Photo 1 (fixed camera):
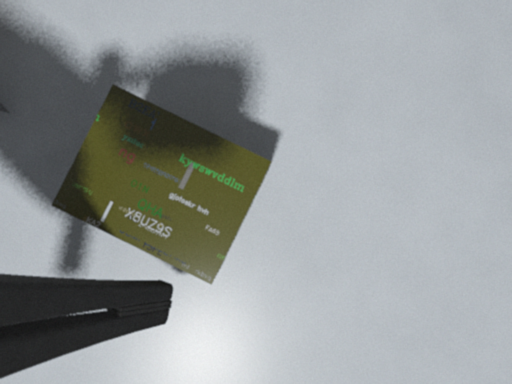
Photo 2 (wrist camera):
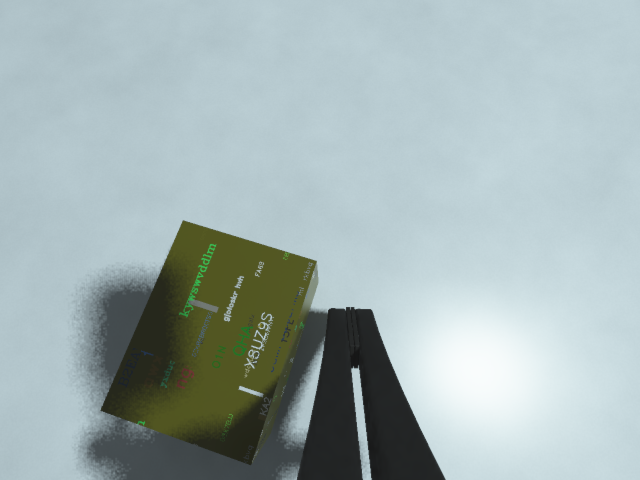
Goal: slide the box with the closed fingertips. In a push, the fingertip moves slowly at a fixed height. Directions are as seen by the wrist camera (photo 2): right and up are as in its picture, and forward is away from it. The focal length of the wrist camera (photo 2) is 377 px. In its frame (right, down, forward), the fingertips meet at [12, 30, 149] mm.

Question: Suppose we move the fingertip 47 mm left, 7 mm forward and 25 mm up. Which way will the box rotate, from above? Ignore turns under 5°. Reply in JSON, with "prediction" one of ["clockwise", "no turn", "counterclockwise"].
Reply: {"prediction": "counterclockwise"}

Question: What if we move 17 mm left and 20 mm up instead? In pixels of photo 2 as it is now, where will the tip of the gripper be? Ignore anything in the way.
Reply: [305, 266]

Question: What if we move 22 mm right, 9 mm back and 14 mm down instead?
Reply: [411, 359]
